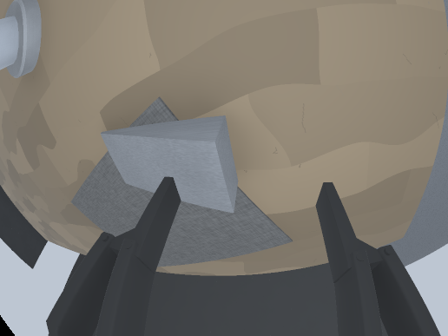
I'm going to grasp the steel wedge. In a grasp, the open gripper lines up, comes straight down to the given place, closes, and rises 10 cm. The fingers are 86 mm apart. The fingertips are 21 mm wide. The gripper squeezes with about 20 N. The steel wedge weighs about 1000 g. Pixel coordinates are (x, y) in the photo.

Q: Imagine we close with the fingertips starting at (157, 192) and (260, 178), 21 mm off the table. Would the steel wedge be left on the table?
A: Yes
